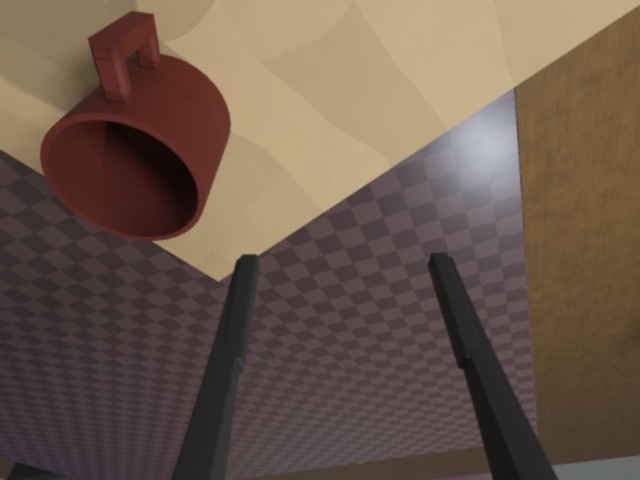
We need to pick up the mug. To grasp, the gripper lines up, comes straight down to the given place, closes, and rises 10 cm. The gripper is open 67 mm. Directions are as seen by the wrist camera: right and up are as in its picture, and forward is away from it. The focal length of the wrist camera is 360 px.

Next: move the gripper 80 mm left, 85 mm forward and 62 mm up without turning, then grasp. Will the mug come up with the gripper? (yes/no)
yes
